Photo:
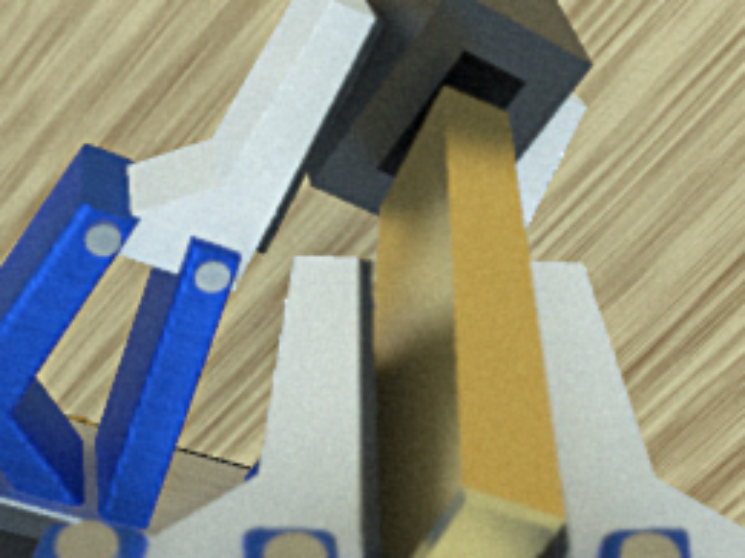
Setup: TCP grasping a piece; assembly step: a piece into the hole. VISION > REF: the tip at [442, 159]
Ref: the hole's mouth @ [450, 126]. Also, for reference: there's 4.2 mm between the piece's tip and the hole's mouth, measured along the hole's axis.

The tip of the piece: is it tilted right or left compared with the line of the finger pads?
right
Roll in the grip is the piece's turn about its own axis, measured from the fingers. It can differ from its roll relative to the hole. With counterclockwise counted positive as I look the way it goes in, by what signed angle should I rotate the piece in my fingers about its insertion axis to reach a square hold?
21°
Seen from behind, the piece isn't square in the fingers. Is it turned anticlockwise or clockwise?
clockwise
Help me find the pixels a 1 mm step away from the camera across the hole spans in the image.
6.7
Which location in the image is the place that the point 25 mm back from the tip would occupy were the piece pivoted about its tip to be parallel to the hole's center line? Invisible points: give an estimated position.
[484, 291]
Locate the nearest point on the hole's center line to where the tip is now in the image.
[457, 144]
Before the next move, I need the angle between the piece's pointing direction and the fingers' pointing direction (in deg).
7
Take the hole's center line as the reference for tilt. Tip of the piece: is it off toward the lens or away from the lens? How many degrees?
Away from the lens, 8°
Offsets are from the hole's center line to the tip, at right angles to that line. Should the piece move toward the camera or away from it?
toward
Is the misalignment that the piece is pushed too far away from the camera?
Yes
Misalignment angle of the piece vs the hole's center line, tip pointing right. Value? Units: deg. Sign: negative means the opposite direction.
7
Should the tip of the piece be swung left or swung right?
It should be swung left.
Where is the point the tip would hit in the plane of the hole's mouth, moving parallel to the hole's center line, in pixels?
[436, 140]
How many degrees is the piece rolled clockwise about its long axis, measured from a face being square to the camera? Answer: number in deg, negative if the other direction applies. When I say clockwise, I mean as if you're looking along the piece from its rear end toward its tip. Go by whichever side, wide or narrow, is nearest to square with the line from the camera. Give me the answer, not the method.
28
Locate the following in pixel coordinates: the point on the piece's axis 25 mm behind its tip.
[447, 272]
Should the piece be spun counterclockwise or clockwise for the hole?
Clockwise
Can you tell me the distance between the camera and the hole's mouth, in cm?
15.6 cm
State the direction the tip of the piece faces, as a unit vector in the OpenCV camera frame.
[0.03, -0.40, 0.91]
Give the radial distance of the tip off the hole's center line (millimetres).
2.6
